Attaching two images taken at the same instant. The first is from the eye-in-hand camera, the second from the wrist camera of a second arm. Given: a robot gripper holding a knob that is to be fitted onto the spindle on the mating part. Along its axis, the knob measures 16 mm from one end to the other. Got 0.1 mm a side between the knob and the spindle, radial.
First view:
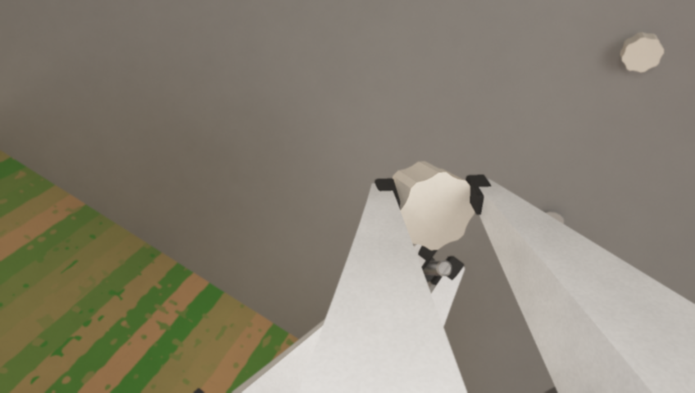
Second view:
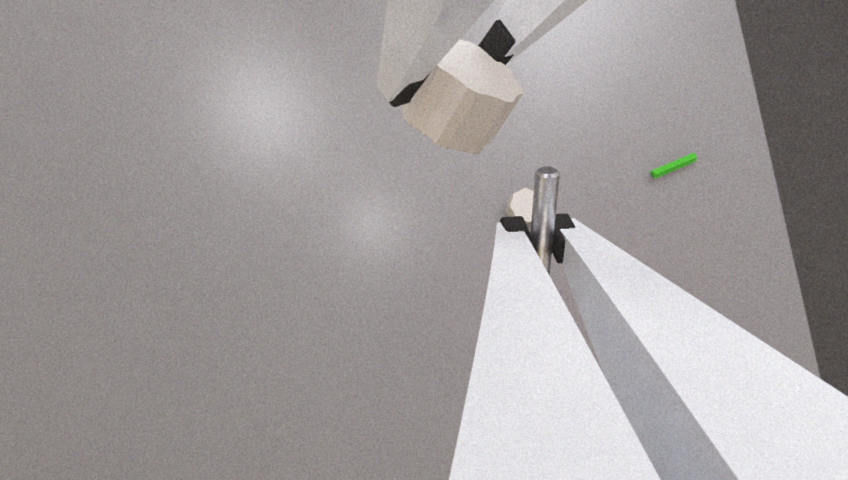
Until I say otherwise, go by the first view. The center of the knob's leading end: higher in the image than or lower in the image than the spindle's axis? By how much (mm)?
Higher, 25.5 mm
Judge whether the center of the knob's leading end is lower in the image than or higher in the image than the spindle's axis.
Higher
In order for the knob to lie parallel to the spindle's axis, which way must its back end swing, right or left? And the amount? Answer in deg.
Left, 14 degrees
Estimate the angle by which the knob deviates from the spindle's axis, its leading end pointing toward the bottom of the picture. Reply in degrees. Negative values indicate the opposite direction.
-26
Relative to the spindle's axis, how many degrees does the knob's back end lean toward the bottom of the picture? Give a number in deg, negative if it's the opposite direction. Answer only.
26
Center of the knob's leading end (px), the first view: (418, 197)
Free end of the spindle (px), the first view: (444, 268)
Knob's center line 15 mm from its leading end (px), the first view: (436, 211)
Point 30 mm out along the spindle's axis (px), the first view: (469, 268)
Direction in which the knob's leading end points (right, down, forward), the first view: [-0.26, -0.30, 0.92]
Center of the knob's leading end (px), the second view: (443, 119)
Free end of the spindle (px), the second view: (547, 170)
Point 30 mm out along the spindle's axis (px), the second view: (558, 42)
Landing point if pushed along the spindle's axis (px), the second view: (444, 155)
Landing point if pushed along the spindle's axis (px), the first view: (413, 201)
